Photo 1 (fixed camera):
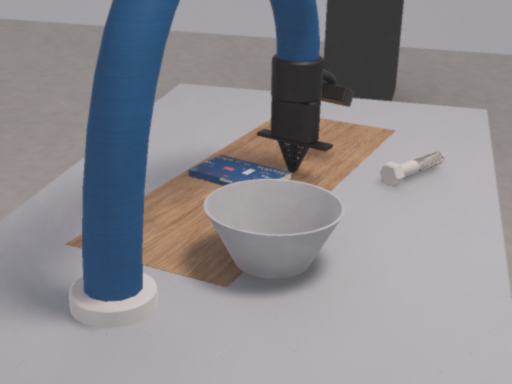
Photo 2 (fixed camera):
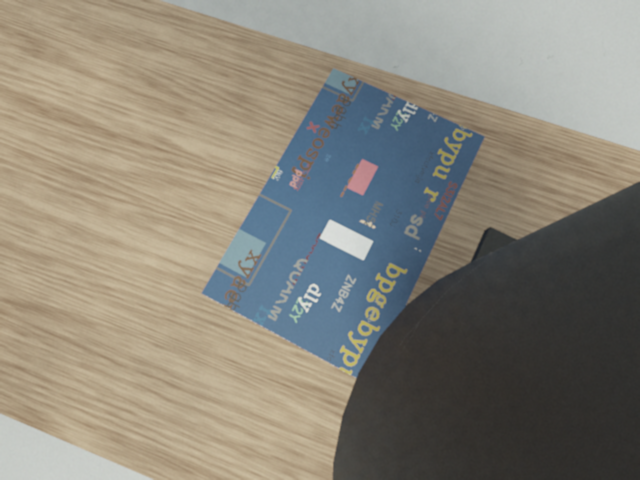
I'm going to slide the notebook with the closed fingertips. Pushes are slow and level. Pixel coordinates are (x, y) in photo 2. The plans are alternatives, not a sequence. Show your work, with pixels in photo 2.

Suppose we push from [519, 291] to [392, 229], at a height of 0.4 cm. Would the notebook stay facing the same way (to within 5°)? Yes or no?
Center of mass: [348, 214]
Looking along the push, its line passes 0.4 cm right of the center of mass.
That leaves almost no lever to turn it.
Answer: Yes

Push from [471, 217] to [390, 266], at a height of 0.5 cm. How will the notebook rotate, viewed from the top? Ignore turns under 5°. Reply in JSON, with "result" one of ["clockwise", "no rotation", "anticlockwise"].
Center of mass: [348, 214]
Looking along the push, its line passes 3.1 cm left of the center of mass.
Pushing on the left turns it clockwise.
Answer: {"result": "clockwise"}

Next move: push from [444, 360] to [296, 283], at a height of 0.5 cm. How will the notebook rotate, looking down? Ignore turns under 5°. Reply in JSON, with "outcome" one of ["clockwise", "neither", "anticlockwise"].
Center of mass: [348, 214]
Looking along the push, its line passes 4.0 cm left of the center of mass.
Pushing on the left turns it clockwise.
Answer: {"outcome": "clockwise"}

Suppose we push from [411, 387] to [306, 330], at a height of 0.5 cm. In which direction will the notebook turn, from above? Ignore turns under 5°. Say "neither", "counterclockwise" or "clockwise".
Center of mass: [348, 214]
Looking along the push, its line passes 5.6 cm left of the center of mass.
Pushing on the left turns it clockwise.
Answer: clockwise
